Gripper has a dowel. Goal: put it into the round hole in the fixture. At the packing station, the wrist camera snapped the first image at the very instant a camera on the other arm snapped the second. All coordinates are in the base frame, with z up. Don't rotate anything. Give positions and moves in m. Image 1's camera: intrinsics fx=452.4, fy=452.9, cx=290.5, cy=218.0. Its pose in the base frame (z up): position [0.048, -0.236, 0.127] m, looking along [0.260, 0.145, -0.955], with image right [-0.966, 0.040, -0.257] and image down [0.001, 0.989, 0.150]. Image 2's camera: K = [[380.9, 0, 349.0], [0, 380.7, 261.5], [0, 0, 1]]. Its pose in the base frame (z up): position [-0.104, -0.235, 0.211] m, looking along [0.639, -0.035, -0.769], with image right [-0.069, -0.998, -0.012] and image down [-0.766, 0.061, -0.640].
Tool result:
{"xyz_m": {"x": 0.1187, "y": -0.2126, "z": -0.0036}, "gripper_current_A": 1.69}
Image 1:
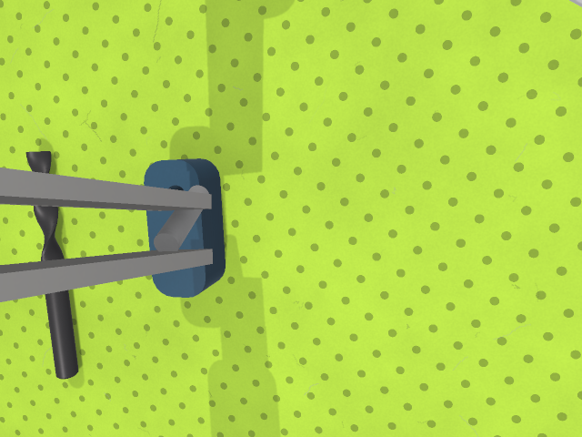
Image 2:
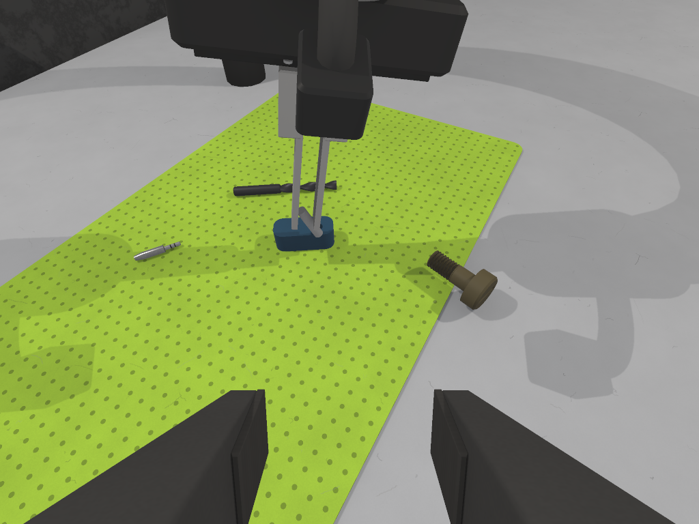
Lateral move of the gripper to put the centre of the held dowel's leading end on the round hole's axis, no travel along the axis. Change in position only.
{"x": 0.0101, "y": 0.0004, "z": 0.0000}
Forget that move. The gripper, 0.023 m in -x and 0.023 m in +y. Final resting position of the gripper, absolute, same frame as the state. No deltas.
{"x": 0.0957, "y": -0.1896, "z": -0.0036}
